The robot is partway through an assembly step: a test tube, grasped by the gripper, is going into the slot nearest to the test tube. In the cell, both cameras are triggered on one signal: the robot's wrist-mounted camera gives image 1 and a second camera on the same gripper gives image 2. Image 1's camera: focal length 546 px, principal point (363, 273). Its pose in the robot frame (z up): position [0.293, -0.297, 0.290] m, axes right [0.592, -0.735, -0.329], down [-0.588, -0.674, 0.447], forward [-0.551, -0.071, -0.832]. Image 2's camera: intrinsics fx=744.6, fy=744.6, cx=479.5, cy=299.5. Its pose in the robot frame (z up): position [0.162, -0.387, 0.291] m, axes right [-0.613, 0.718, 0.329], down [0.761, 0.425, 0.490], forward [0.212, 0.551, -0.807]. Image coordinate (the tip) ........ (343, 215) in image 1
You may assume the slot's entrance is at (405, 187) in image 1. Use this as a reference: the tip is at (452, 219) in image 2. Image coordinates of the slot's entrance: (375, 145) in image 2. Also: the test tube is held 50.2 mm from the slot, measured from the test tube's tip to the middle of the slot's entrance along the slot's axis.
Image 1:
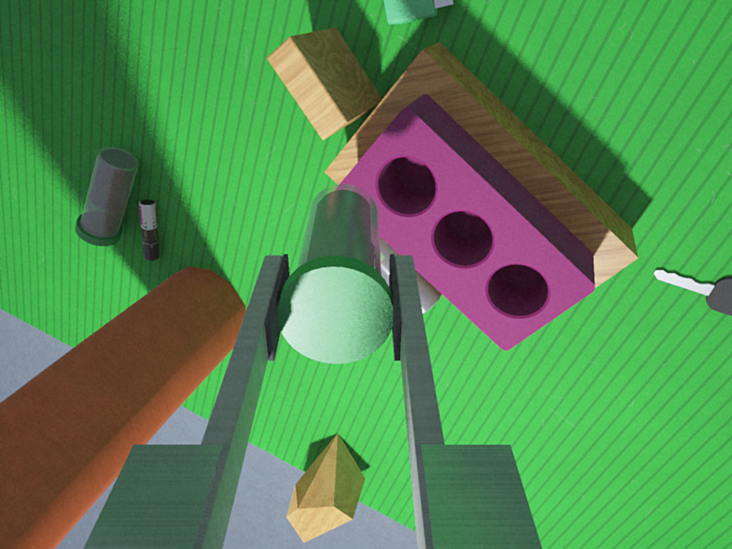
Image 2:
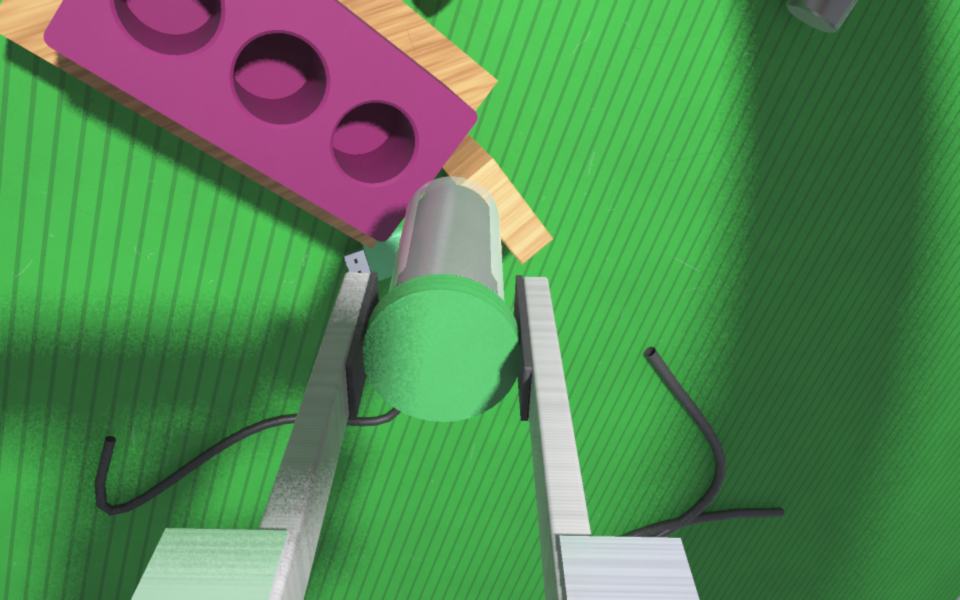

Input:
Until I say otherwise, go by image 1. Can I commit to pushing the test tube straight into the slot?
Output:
No. Tilt the test tube's rear end 19° left, pivoting on its tip. Shift the test tube 9.7 mm right and 4.7 mm down in the image. Then slide it straight in.
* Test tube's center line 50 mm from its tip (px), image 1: (338, 286)
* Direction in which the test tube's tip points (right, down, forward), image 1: [0.00, -0.49, 0.87]
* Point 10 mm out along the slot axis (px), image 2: (382, 155)
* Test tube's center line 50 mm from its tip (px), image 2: (445, 315)
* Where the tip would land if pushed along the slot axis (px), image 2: (405, 156)
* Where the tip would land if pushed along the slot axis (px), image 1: (385, 174)
